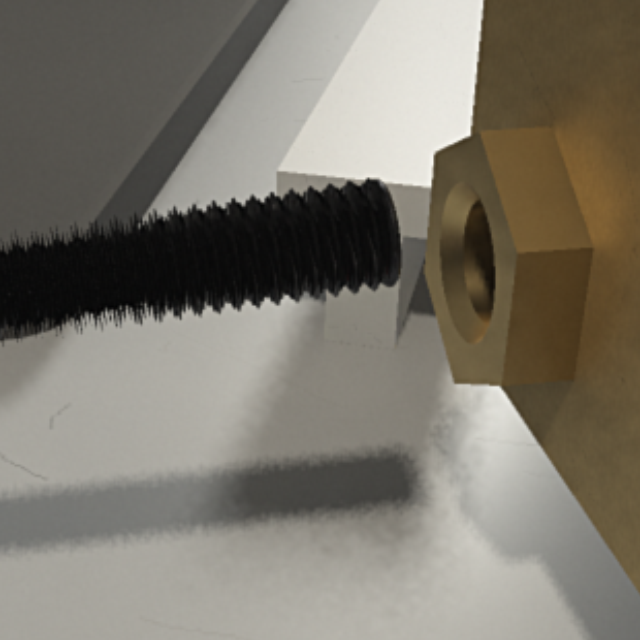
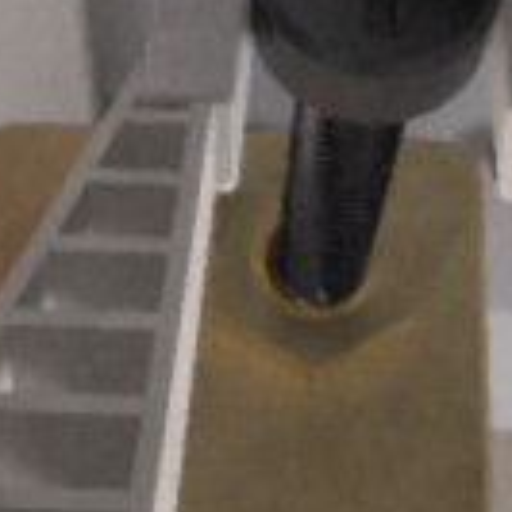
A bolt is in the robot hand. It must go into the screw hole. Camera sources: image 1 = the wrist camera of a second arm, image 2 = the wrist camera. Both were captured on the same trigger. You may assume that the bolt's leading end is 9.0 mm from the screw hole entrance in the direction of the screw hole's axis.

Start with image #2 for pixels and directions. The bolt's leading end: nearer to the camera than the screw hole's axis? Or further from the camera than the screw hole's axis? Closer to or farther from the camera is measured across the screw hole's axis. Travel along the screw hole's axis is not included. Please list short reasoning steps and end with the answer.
Image #2: tip at x=319, y=266, screw hole at x=315, y=254
Image #1: tip at x=386, y=232, screw hole at x=466, y=263
Let g be the gap along the axis, d the offset away from image #2's camera, and s the offset to the right in image #2
s ≈ 0.8 mm
In image #2 it looks -1.3 mm out along the axis: 0.31 g + 0.95 d - 0.01 s = -1.3
In image #1 it looks 7.9 mm out along the axis: 0.95 g + 0.2 d + 0.25 s = 7.9
Solving: g = 9.0 mm, d = -4.3 mm
Answer: nearer

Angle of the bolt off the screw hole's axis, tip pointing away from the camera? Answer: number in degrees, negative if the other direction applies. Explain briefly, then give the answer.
If it were straight, the bolt would be seen about 18° from end-on
It's seen about 23° from end-on
Its tail end leans 23 - 18 = 5° further from the camera, so its tip points nearer to the camera
Answer: -5
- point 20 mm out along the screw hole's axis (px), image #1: x=283, y=277
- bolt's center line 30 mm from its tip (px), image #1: x=103, y=274
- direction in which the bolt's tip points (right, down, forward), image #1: [0.99, -0.15, 0.08]
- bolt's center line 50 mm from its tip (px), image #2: x=357, y=77
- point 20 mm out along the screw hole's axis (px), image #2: x=327, y=203
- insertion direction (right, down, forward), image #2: [-0.06, 0.47, 0.88]
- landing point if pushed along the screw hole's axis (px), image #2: x=315, y=287
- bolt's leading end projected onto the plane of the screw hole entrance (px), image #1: x=470, y=226

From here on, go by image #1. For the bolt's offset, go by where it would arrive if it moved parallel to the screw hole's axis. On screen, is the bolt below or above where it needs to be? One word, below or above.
above
